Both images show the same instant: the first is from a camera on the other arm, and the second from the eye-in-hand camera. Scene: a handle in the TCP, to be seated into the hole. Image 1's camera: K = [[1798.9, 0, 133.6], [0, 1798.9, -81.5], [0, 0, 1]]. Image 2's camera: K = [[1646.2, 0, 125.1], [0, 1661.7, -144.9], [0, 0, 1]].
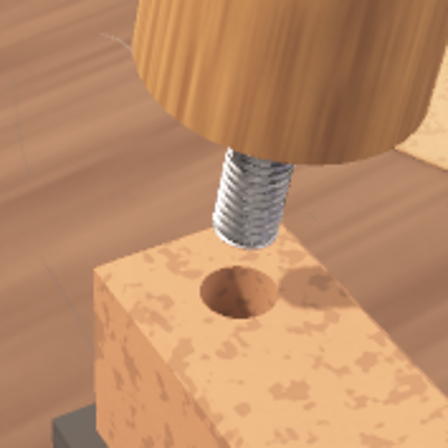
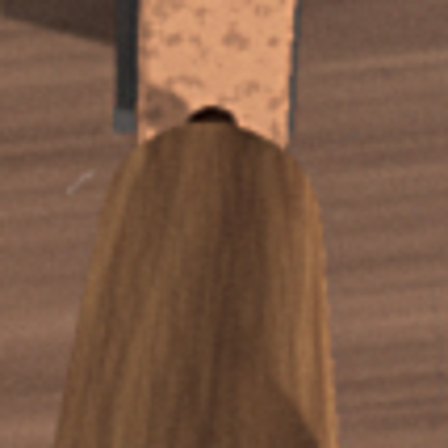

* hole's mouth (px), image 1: (239,292)
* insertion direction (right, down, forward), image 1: [0.00, 0.87, 0.49]
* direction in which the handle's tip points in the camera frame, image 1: [-0.13, 0.82, 0.56]
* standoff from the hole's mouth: 7.6 mm
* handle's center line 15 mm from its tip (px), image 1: (274,97)
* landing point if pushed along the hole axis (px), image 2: (211,126)
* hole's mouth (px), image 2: (211,130)
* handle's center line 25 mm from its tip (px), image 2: (208,252)
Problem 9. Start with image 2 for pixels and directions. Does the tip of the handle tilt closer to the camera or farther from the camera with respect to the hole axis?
farther
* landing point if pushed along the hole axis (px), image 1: (242,295)
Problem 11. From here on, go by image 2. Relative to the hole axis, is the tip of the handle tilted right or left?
right
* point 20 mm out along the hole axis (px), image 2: (219,219)
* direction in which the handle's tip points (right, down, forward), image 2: [0.08, -0.22, 0.97]
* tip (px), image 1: (244,228)
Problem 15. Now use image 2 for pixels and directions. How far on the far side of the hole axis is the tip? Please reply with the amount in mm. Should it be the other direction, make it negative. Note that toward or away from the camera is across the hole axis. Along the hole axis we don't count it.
-0.5
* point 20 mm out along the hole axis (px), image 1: (245,108)
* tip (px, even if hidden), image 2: (214,158)
